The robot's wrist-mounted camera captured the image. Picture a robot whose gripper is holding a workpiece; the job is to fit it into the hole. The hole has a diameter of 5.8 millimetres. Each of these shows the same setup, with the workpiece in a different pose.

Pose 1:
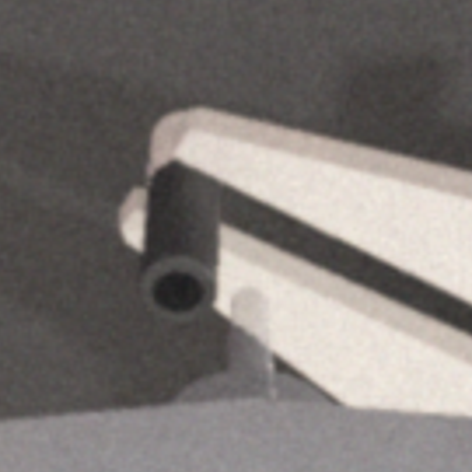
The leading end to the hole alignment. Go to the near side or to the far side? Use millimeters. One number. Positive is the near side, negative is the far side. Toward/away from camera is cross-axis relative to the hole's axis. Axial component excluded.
0
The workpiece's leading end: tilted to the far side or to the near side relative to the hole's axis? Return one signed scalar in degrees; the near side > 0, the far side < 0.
0
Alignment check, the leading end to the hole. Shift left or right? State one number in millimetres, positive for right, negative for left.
-8
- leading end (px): (249, 301)
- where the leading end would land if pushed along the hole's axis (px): (249, 295)
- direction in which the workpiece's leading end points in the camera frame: [-0.01, -0.64, 0.77]

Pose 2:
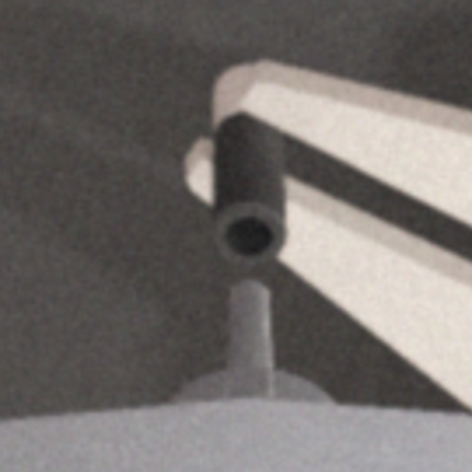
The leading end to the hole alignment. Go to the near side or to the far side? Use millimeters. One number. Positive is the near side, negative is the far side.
0
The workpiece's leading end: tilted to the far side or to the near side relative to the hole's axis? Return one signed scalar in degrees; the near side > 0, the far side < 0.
0
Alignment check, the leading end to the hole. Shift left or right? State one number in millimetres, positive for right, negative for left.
0
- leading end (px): (248, 294)
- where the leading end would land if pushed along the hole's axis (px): (248, 236)
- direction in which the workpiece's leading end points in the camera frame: [-0.01, -0.66, 0.75]

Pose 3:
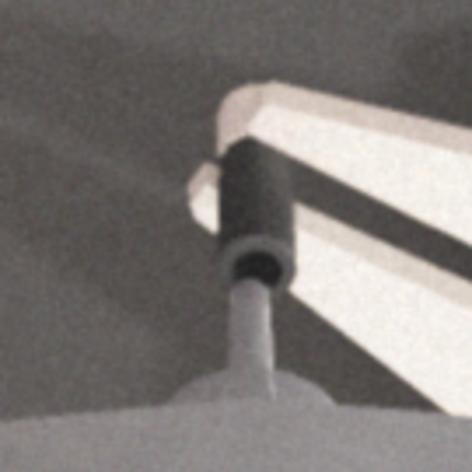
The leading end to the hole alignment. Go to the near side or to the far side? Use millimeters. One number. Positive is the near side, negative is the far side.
3
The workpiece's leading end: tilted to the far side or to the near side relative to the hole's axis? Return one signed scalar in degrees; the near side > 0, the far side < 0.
0
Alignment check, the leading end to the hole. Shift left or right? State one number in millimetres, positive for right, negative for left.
1
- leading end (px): (249, 294)
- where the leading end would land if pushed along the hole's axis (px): (249, 291)
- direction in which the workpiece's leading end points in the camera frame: [-0.01, -0.66, 0.75]

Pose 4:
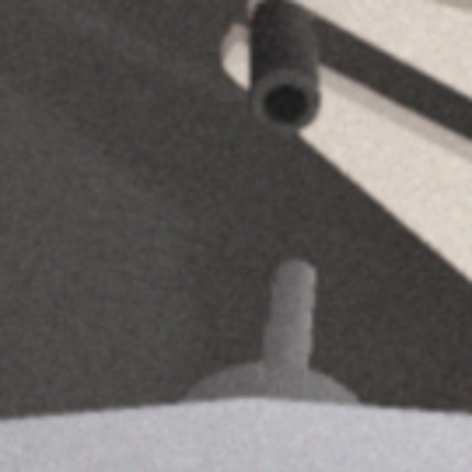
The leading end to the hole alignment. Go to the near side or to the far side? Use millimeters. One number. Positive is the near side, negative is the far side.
4
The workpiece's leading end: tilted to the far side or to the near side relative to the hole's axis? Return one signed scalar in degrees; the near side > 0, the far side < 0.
4
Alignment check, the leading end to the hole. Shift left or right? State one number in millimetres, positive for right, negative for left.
0
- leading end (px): (295, 274)
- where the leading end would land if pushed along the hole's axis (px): (288, 129)
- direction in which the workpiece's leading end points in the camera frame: [0.10, -0.71, 0.70]

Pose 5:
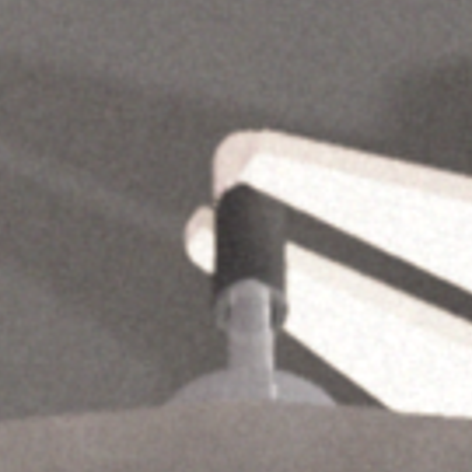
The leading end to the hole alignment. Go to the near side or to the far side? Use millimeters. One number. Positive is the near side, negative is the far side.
-6
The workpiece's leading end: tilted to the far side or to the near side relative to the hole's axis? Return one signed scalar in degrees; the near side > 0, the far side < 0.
0
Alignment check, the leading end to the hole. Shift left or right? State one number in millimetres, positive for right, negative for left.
0
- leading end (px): (249, 294)
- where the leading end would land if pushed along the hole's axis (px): (249, 275)
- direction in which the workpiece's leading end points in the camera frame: [-0.01, -0.66, 0.75]

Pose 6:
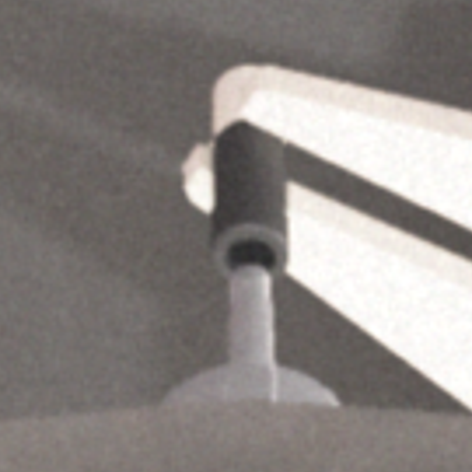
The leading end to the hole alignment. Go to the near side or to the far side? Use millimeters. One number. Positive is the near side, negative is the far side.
0
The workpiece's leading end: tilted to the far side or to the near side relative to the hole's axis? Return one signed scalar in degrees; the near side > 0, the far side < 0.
0
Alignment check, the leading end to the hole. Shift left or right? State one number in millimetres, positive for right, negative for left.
0
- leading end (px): (250, 279)
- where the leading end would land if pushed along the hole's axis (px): (250, 258)
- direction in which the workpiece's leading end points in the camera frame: [-0.01, -0.69, 0.72]

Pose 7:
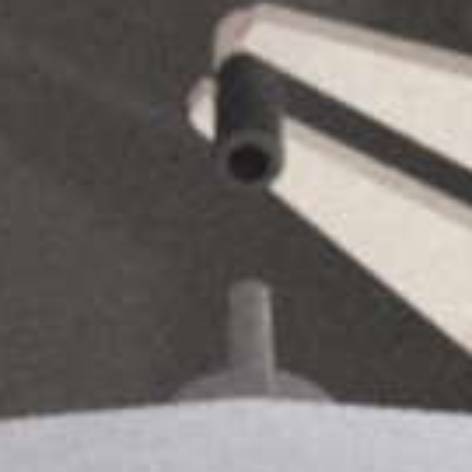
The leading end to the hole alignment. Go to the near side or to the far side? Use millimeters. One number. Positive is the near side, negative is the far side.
0
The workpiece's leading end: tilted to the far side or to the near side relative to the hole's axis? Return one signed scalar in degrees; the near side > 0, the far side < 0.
0
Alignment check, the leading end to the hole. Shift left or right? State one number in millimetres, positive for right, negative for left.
0
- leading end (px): (249, 294)
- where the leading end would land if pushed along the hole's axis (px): (248, 163)
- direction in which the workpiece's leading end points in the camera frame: [-0.01, -0.66, 0.75]

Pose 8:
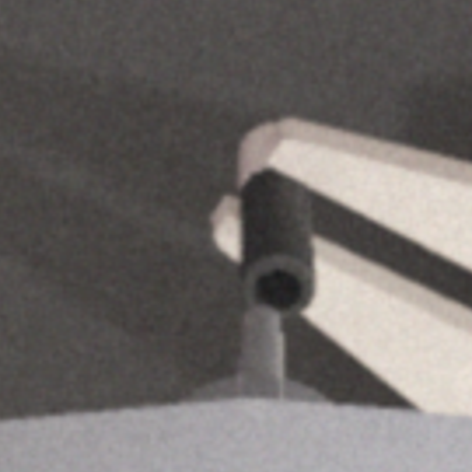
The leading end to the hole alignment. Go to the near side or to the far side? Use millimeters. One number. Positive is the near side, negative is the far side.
-1
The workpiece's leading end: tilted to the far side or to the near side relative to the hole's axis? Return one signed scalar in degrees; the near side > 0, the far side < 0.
-2
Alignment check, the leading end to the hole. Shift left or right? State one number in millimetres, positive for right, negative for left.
2
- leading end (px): (262, 320)
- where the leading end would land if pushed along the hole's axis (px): (261, 283)
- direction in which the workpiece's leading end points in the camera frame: [0.02, -0.59, 0.81]
